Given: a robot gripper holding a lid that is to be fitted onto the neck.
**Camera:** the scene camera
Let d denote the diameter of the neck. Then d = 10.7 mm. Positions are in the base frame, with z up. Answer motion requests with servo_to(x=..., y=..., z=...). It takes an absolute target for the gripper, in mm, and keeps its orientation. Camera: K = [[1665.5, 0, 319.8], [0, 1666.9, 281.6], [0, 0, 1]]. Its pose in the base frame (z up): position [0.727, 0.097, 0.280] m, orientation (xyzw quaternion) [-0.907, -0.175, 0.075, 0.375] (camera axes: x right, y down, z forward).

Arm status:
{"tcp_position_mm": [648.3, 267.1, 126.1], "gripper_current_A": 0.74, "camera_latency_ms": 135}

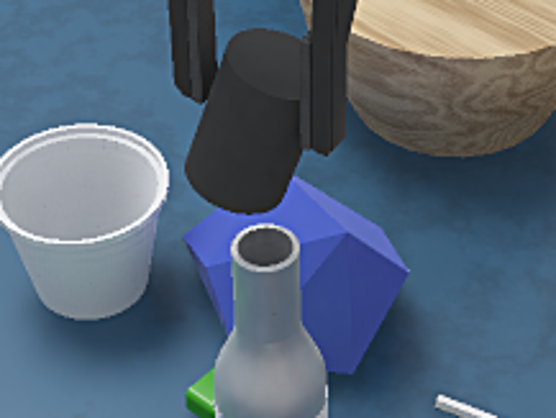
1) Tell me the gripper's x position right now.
648.3 mm
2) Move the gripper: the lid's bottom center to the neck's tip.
servo_to(x=652.8, y=267.4, z=113.4)
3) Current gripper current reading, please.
0.74 A
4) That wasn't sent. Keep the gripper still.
servo_to(x=648.3, y=267.1, z=126.1)
